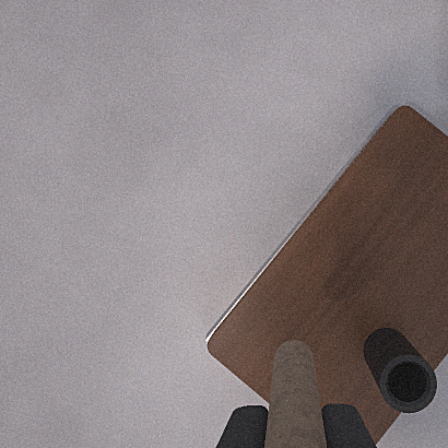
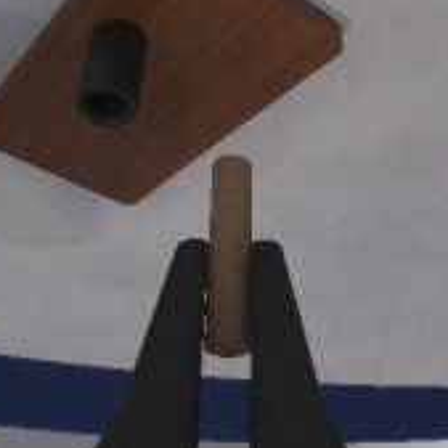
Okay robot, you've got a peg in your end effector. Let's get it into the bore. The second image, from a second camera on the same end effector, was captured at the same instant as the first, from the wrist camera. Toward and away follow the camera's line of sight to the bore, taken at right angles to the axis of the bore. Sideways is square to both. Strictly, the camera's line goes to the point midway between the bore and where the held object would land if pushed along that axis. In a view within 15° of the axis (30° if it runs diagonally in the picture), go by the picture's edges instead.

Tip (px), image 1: (293, 360)
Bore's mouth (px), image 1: (408, 383)
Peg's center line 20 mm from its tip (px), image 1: (294, 404)
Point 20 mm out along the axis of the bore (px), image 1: (439, 429)
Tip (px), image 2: (232, 166)
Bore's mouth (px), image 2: (106, 107)
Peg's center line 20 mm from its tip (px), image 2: (230, 243)
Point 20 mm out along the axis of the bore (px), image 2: (93, 180)
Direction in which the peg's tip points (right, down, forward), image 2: [0.00, -0.83, 0.55]
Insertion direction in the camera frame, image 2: [0.00, -0.83, 0.55]
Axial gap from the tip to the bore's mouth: 9.1 mm
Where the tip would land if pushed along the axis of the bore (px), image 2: (233, 135)
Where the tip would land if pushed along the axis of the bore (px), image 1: (293, 345)
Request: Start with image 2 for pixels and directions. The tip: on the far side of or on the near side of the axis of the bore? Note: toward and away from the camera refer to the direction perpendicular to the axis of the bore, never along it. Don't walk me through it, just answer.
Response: Far side
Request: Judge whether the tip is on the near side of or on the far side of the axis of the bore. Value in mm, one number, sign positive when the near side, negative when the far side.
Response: -5.3
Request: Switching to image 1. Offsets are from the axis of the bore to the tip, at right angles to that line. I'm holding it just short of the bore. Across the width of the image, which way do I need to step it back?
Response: To the right.
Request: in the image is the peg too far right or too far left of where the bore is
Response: too far left
